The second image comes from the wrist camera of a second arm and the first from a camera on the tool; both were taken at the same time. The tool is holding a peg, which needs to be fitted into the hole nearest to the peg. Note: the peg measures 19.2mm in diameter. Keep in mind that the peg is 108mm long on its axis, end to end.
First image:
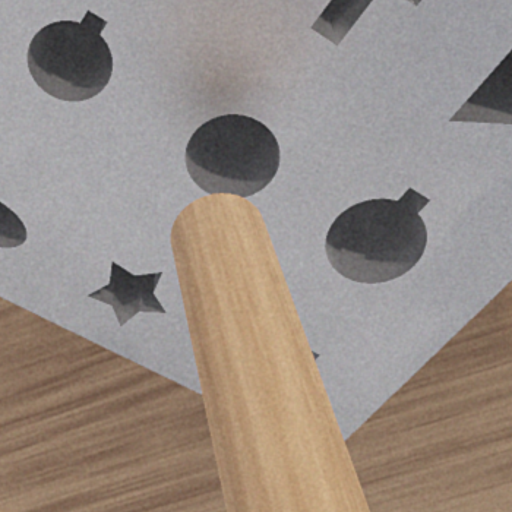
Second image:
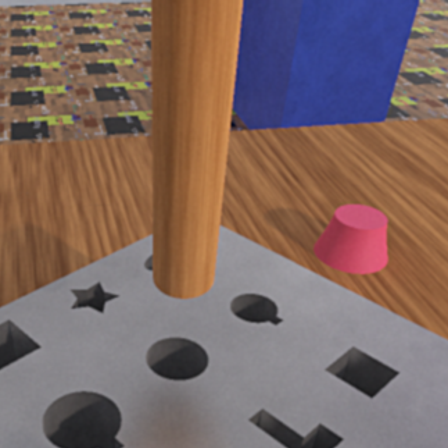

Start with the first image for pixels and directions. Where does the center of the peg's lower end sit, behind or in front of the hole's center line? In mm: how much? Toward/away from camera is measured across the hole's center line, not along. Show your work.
The first image: tip at [216, 229], hole at [232, 157]
The second image: tip at [183, 281], hole at [177, 358]
Let g be the gap along the axis, d the offset away from the first image's camera, and s the offset to the right in the first image
s ≈ -3.9 mm
In the first image it looks 14.2 mm out along the axis: 0.47 g + 0.88 d + 0.02 s = 14.2
In the second image it looks 24.1 mm out along the axis: 0.73 g + 0.07 d - 0.68 s = 24.1
Solving: g = 29.3 mm, d = 0.6 mm
So: 0.6 mm behind

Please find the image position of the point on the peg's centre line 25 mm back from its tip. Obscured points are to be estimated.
[237, 303]

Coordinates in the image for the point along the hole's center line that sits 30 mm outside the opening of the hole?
[235, 229]

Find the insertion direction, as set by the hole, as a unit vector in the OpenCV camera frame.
[0.00, -0.59, 0.81]

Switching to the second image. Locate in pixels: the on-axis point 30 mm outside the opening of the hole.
[182, 287]

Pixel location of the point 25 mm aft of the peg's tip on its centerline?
[186, 217]

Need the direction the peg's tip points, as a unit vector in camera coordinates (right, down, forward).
[0.04, 0.66, 0.75]

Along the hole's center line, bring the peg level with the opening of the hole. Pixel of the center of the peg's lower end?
[177, 350]

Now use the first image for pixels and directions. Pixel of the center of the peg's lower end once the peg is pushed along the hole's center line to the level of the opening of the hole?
[215, 159]
